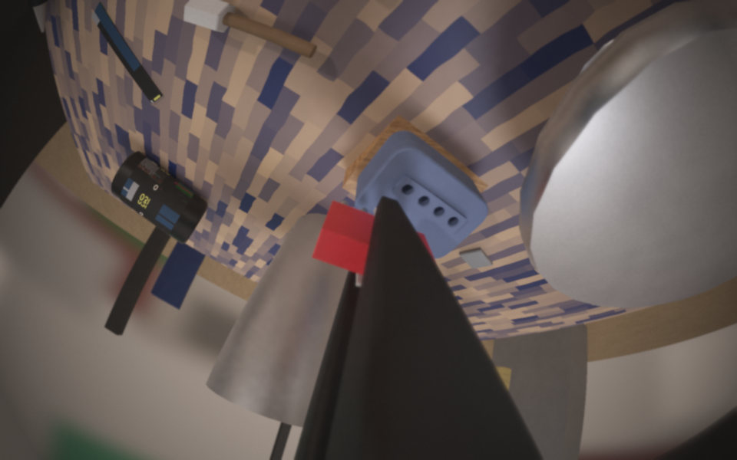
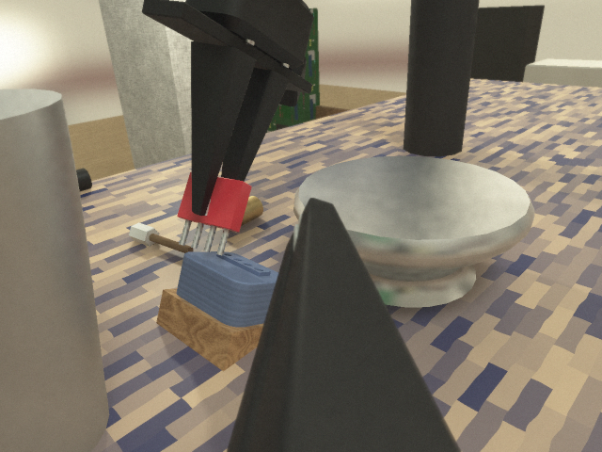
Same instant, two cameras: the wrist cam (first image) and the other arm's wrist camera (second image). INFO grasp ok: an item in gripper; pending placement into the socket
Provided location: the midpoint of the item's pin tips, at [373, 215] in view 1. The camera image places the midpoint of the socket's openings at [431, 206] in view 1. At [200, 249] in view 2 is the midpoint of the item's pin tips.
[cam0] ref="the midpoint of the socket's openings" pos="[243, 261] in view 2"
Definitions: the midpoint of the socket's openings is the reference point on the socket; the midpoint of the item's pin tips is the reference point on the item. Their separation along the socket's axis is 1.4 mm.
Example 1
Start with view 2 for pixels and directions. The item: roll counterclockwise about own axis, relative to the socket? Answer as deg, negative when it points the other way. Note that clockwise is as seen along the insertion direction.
13.8

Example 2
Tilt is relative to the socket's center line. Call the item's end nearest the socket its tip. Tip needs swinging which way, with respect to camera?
Away from the camera.

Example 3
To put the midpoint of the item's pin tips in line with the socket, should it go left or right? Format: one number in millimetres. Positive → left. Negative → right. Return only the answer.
-22.3
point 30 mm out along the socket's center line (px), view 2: [255, 204]
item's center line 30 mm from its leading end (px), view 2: [216, 193]
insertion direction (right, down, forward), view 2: [-0.23, 0.96, 0.13]
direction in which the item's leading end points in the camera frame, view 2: [-0.26, 0.96, -0.11]
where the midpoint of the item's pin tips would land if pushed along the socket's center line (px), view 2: [199, 252]
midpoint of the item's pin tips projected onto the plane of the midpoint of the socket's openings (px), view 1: [373, 213]
